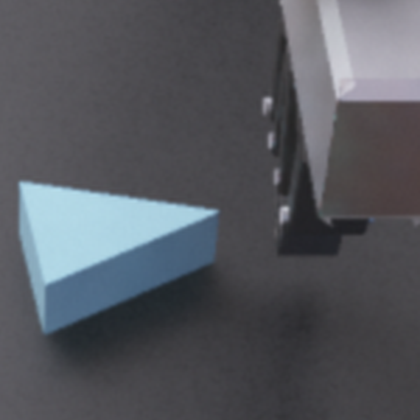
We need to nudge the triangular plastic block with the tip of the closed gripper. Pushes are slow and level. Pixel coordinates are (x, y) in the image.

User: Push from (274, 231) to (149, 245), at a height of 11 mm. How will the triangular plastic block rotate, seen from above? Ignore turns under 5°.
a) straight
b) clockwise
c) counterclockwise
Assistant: a
